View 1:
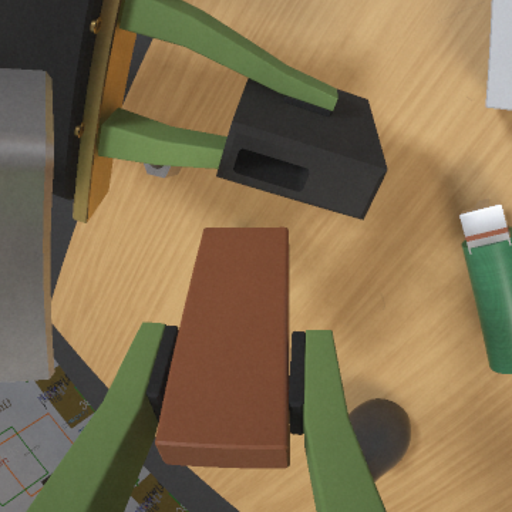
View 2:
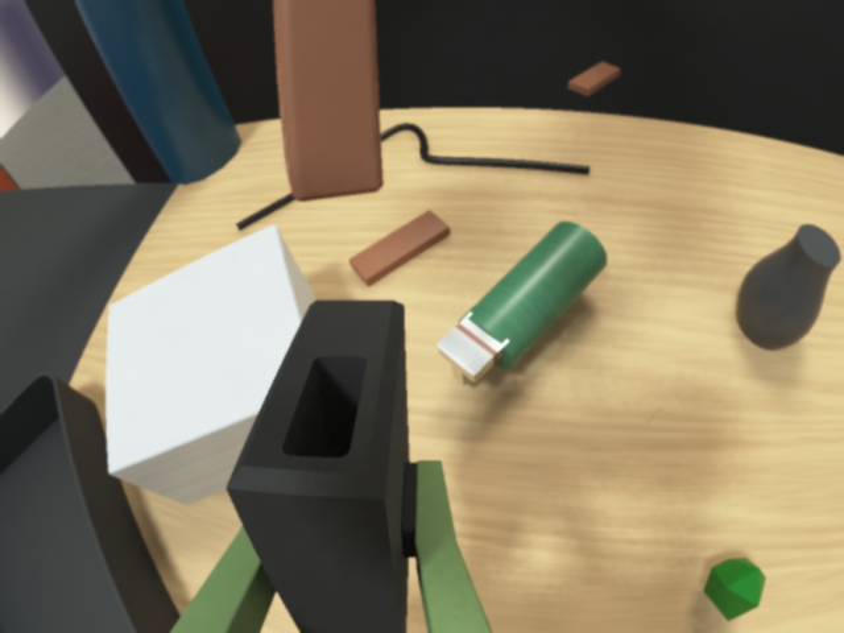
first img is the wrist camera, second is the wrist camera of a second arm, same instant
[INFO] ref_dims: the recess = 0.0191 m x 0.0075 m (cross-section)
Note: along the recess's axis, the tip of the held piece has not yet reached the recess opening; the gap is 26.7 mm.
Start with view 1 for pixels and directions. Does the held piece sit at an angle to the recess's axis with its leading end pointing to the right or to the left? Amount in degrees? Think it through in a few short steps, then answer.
Leading end at (246, 239)
50 mm back along its center line: (224, 445)
If it were straight, that would be at (212, 448)
The difference has a component of 10.9 px to the right
At about 7.14 px/mm, that's 10.9 / 7.14 = 1.5 mm
Its rear end leans asin(1.5 / 50) = 2° that way, so its leading end points to the left
So: Left, 2°
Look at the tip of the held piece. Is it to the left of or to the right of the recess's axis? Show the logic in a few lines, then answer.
Leading end at (246, 239), recess at (271, 170)
Gap along the axis ≈ 26.7 mm
Pushed straight in, it lands at (258, 177)
Its miss has a component of 12.1 px to the left
Scale that way ≈ 3.85 px/mm
Offset = 12.1 / 3.85 = 3.1 mm
So: Left
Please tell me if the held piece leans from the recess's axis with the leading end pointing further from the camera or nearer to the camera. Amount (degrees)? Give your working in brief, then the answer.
If it were straight, the held piece would be seen about 38° from end-on
It's seen about 36° from end-on
Its rear end leans 38 - 36 = 2° nearer to the camera, so its leading end points further from the camera
So: Further, 2°
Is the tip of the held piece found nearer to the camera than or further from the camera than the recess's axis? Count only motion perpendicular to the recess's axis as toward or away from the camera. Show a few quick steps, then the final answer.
View 1: leading end at (246, 239), recess at (271, 170)
View 2: leading end at (325, 179), recess at (328, 400)
Let g be the gap along the axis, d the offset away from view 1's camera, and s the offset to the right in view 1
s ≈ -3.2 mm
In view 1 it looks 15.3 mm out along the axis: 0.49 g + 0.87 d + 0.02 s = 15.3
In view 2 it looks 18.9 mm out along the axis: 0.79 g - 0.08 d + 0.61 s = 18.9
Solving: g = 26.7 mm, d = 2.6 mm
So: Further
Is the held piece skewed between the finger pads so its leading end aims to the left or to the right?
Left
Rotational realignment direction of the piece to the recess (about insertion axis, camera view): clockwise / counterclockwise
clockwise
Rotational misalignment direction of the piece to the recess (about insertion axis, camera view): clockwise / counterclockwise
counterclockwise
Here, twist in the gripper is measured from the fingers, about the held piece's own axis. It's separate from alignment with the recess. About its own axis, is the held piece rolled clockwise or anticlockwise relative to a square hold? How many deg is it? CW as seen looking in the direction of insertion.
0°
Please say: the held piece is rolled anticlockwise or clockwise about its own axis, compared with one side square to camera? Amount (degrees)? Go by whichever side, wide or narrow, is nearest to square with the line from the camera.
Anticlockwise, 10°
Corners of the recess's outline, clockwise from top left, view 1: (239, 147), (311, 169), (301, 192), (232, 171)
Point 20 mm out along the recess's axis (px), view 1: (265, 214)
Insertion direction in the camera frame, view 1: [-0.02, -0.49, 0.87]
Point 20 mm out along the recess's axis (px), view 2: (307, 241)
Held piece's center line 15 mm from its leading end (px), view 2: (314, 13)
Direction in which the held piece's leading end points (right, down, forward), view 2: [0.03, 0.89, 0.45]
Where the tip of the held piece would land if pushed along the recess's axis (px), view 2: (349, 415)
